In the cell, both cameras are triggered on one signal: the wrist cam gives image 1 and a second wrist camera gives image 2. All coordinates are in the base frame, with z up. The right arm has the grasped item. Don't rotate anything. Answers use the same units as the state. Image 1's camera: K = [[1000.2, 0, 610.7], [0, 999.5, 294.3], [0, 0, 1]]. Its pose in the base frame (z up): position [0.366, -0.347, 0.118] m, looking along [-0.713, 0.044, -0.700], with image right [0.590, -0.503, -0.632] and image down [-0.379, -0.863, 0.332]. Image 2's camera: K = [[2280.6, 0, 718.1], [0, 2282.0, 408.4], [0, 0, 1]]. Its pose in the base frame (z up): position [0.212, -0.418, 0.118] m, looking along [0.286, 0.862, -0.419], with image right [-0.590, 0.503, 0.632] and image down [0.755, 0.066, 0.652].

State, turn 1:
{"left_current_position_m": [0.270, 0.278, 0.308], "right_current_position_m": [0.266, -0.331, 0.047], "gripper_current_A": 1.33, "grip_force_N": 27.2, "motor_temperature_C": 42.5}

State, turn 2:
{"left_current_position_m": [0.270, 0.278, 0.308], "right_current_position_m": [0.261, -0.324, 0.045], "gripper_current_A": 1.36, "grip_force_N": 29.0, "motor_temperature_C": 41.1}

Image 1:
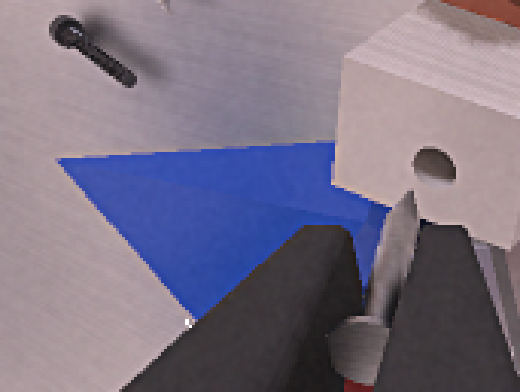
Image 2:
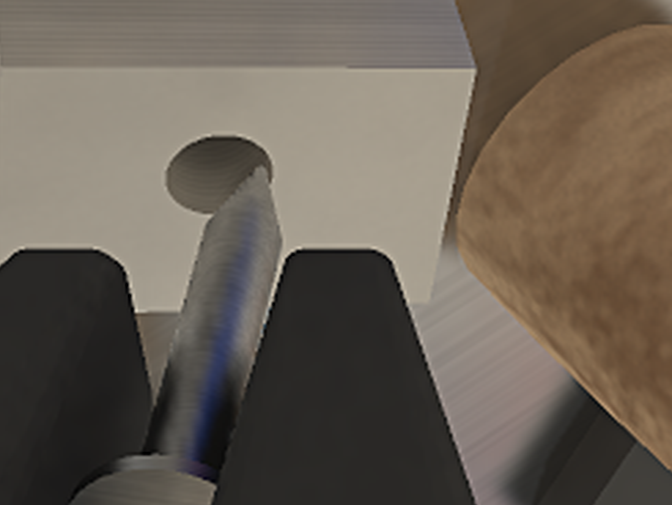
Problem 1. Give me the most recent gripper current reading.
1.36 A

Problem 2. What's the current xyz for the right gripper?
[0.261, -0.324, 0.045]

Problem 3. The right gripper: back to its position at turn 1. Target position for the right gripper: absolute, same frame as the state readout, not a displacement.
[0.266, -0.331, 0.047]
